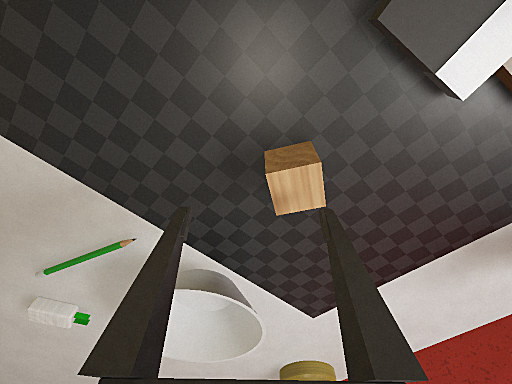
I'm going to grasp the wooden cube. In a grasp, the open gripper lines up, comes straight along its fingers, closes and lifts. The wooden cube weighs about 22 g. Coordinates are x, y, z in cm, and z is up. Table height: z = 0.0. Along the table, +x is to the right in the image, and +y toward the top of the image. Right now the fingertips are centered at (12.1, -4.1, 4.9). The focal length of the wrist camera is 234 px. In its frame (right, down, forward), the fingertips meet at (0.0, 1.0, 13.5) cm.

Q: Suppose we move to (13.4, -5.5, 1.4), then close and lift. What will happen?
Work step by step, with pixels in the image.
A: Open fingertips: (224, 194) and (324, 195)
Their height above the table: 1.4 cm
Way in: clear.
The fingers overlap it by 2.0 cm from their tips.
They meet a corner or a slope.
That's too steep for friction to hold.
Answer: It slips out as the fingers close.

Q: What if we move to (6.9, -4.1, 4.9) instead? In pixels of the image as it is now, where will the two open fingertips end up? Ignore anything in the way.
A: (102, 208) and (228, 210)

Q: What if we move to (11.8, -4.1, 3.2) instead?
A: (193, 192) and (308, 194)
